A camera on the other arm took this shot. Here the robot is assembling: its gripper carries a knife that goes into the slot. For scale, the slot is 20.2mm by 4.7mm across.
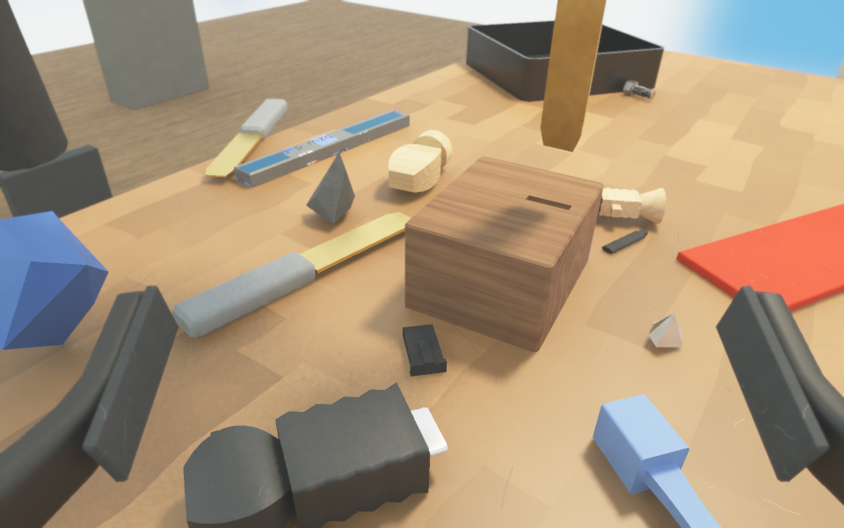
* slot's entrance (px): (548, 202)
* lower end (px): (558, 148)
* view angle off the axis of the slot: 63 deg
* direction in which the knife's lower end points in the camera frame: [0.01, 0.77, 0.64]
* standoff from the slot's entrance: 25 mm
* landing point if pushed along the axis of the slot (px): (550, 200)
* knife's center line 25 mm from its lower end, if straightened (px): (567, 90)

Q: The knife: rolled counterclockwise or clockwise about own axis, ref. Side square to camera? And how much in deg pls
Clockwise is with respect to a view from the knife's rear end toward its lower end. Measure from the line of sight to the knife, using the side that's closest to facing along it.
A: 14 deg clockwise

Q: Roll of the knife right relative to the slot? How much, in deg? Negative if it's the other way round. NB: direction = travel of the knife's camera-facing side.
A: 0

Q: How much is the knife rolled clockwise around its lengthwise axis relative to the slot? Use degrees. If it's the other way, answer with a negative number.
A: 0

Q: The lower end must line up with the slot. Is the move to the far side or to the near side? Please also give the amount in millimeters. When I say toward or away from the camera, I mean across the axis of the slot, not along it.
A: 2 mm to the near side

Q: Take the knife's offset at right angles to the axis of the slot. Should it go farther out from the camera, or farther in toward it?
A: Farther in toward the camera, 2 mm.
